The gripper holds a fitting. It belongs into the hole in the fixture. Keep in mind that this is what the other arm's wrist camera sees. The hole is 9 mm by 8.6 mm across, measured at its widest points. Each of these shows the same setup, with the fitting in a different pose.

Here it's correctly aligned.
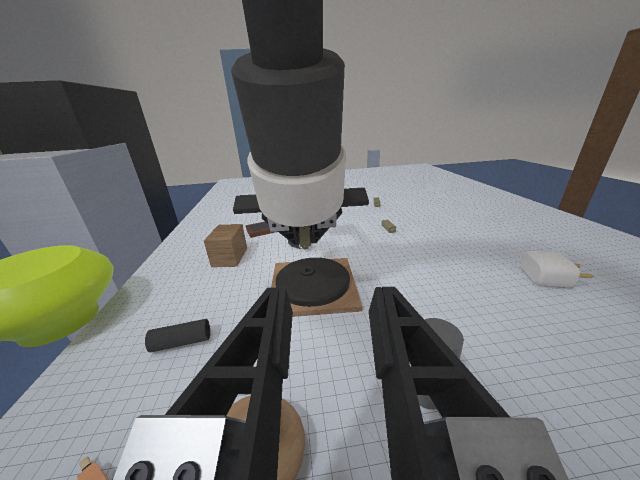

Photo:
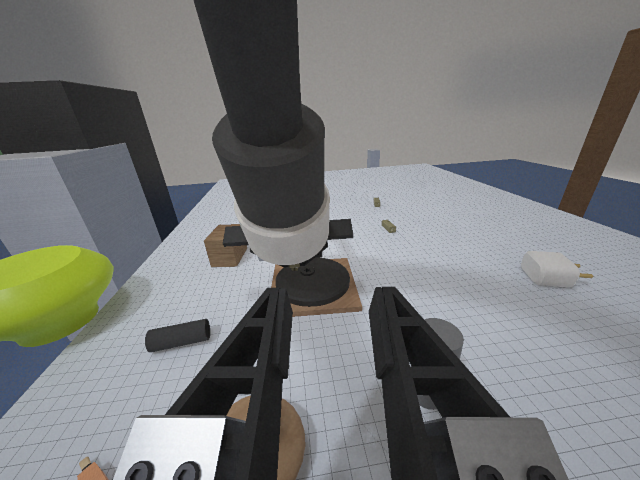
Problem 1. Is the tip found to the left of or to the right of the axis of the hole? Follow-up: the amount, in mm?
left, 13.5 mm
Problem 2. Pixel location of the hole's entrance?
x=307, y=270
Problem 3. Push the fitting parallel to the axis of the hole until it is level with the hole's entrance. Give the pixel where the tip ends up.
x=295, y=271

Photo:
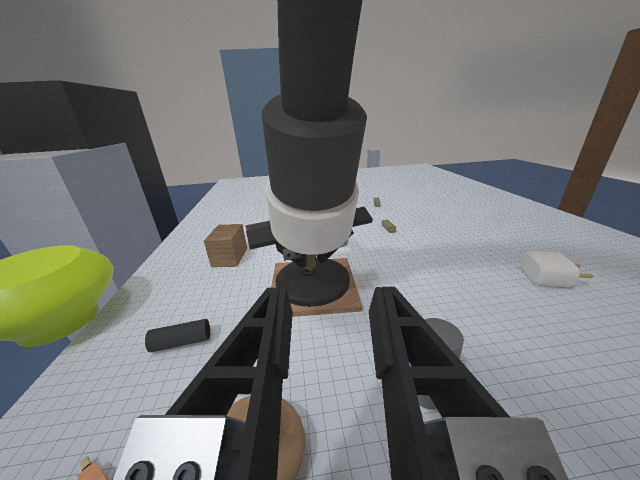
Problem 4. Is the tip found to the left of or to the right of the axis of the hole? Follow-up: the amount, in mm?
right, 2.3 mm
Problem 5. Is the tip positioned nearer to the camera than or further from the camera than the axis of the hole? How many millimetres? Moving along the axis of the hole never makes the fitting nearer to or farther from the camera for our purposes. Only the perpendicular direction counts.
nearer, 1.9 mm
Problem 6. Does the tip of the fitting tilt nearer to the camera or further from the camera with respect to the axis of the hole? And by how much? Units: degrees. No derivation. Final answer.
nearer, 2°
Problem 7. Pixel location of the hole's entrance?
x=307, y=270
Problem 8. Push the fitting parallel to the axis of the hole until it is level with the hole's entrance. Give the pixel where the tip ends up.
x=309, y=270

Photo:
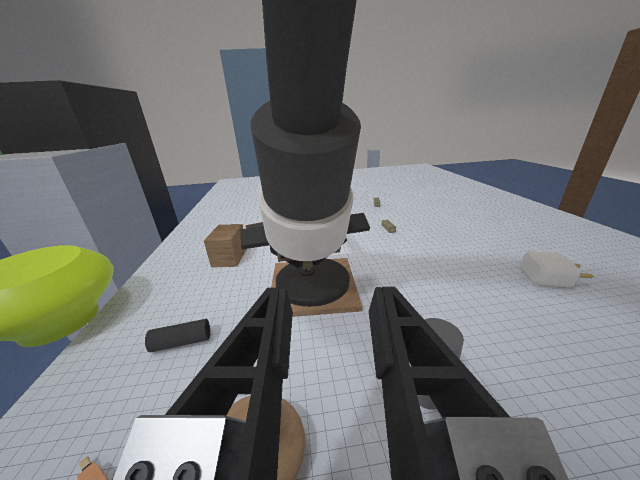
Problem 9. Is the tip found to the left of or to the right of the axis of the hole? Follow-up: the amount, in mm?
right, 0.1 mm
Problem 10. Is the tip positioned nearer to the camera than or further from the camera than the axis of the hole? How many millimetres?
nearer, 1.3 mm
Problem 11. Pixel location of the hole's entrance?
x=307, y=270
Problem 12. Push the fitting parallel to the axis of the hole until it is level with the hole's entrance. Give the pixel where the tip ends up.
x=307, y=270

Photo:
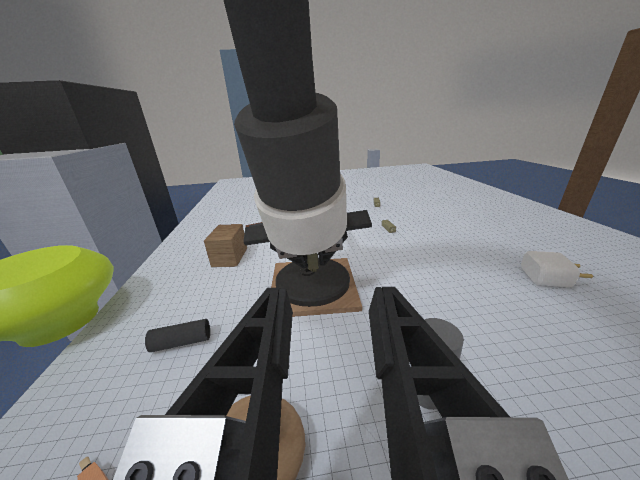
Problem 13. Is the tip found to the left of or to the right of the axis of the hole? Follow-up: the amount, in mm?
right, 6.8 mm
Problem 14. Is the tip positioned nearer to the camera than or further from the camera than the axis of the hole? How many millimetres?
nearer, 1.9 mm
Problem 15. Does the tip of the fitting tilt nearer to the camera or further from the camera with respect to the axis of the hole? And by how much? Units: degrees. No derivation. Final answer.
further, 3°
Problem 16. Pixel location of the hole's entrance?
x=307, y=270
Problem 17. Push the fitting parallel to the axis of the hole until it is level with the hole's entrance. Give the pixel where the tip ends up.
x=313, y=270

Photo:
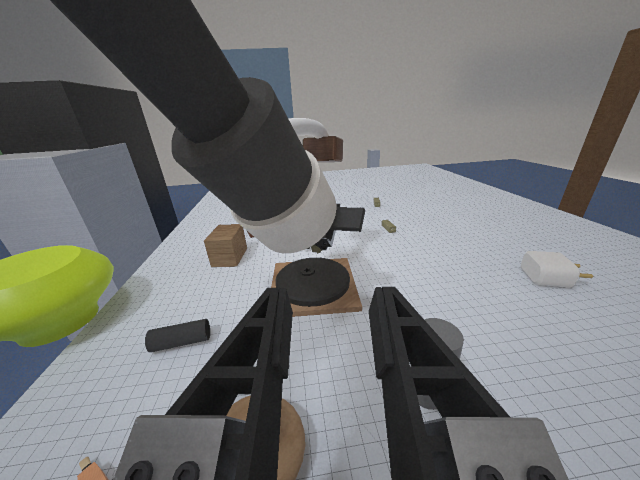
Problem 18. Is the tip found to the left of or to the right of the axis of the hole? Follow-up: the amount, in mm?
right, 13.4 mm
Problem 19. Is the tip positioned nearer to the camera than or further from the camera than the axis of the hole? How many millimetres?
further, 0.8 mm
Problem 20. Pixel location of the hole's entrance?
x=307, y=270
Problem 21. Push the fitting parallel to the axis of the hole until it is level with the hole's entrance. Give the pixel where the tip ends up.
x=319, y=268
